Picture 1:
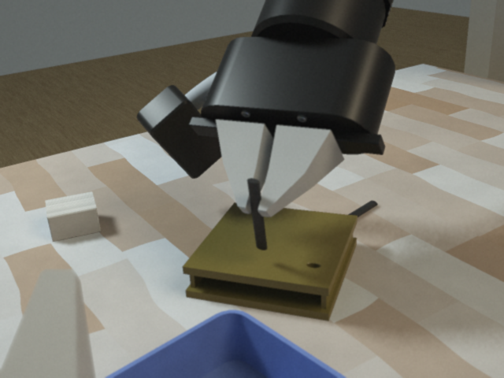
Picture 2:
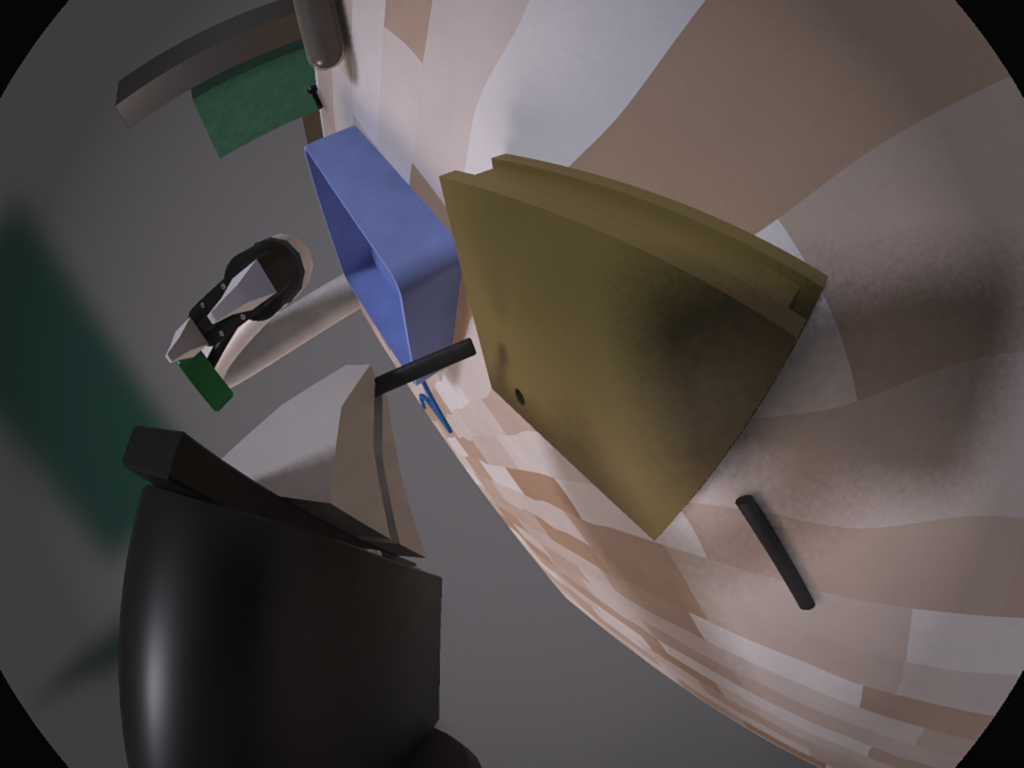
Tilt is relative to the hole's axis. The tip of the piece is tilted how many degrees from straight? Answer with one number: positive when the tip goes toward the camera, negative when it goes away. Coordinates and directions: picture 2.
+14°
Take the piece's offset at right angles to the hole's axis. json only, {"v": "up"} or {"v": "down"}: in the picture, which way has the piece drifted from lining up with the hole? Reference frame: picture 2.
{"v": "up"}
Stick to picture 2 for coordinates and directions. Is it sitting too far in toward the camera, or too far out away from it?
Too far in toward the camera
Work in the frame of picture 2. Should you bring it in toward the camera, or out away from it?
Out away from it
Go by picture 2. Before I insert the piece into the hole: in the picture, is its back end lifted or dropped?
Lifted
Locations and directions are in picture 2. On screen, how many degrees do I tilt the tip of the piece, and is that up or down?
12°, up
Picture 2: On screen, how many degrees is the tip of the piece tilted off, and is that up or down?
12°, down
